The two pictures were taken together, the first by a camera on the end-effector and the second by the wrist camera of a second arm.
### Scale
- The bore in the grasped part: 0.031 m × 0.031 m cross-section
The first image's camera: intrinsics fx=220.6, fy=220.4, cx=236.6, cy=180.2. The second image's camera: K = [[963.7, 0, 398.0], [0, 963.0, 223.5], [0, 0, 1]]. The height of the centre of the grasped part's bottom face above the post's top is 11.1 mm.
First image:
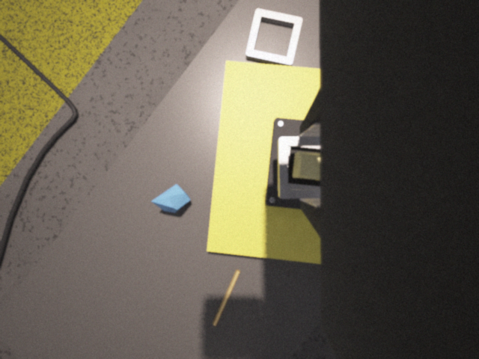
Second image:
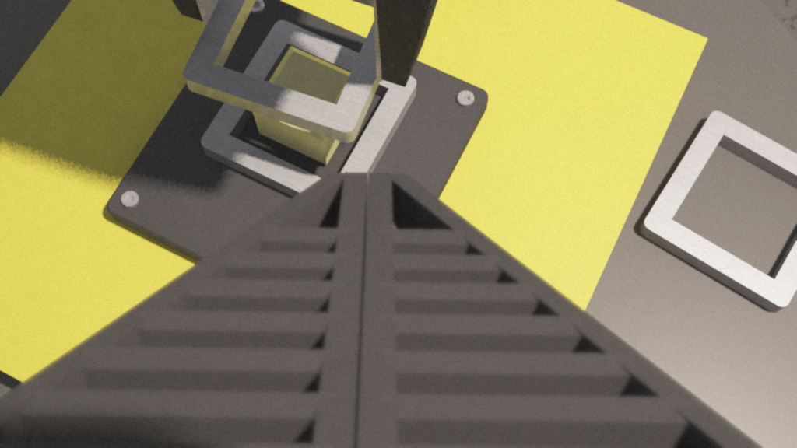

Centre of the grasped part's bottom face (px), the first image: [308, 167]
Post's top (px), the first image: [311, 165]
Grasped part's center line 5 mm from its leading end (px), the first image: [310, 167]
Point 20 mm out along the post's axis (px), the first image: [320, 164]
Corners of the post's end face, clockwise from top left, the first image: [302, 153], [323, 156], [321, 177], [299, 175]
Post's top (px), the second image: [305, 88]
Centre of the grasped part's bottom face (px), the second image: [302, 43]
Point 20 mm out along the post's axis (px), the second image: [297, 46]
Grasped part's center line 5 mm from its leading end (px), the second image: [300, 32]
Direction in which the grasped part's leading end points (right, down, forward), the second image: [0.00, 0.36, 0.93]
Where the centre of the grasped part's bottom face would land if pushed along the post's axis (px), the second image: [306, 66]
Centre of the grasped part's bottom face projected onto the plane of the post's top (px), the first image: [303, 168]
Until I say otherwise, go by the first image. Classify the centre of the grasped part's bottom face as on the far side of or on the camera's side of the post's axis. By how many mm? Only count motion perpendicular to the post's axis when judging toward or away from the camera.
6 mm to the camera's side
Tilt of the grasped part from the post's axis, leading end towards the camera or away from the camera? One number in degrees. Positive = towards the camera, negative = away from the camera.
0
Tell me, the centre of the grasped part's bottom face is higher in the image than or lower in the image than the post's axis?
Lower
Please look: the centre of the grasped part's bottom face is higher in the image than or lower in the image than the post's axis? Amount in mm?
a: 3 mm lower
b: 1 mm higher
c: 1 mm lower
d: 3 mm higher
c
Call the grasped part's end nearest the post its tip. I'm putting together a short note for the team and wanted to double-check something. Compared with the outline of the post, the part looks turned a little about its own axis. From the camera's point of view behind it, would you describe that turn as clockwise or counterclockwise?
Counterclockwise
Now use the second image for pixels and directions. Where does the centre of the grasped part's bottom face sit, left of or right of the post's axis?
Right
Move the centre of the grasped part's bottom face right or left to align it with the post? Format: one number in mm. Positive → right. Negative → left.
-1
